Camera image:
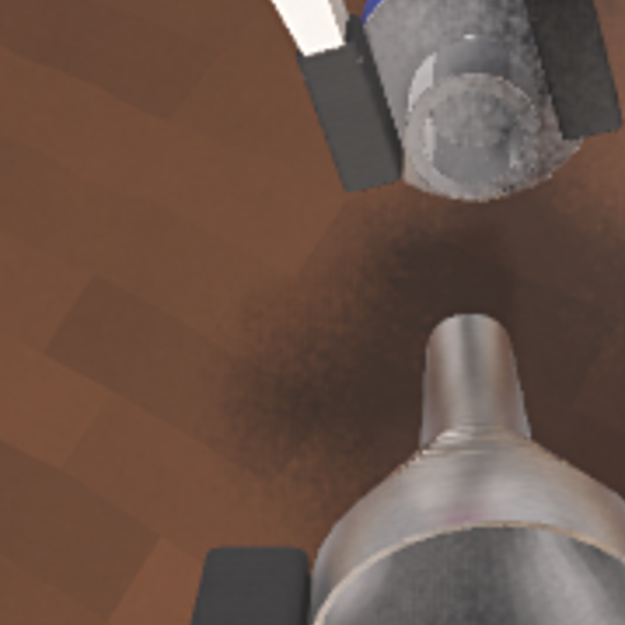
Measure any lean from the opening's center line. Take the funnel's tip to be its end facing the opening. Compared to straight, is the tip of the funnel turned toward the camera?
Yes

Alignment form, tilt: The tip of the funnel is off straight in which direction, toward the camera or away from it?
The tip is off straight by 5° toward the camera.

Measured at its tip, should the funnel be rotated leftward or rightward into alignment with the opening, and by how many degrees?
Rightward, 3°

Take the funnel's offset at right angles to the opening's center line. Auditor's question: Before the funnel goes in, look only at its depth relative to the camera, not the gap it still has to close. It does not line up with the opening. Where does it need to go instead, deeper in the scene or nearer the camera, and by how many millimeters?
Nearer the camera, 2.8 mm
